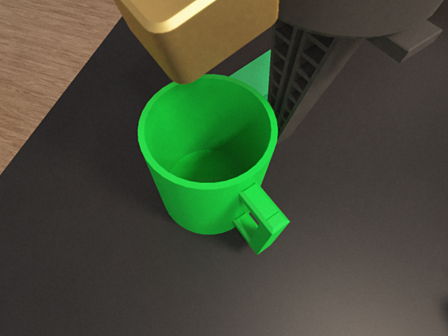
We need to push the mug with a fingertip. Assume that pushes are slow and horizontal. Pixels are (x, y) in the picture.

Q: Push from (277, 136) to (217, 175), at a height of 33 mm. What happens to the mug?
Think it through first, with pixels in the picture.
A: In the picture, it goes mostly left.
The center of mass is at (213, 173).
The push's line passes through the center of mass.
Pushing left, through the center of mass, slides it with almost no turn.
Answer: It slides along with almost no turn.
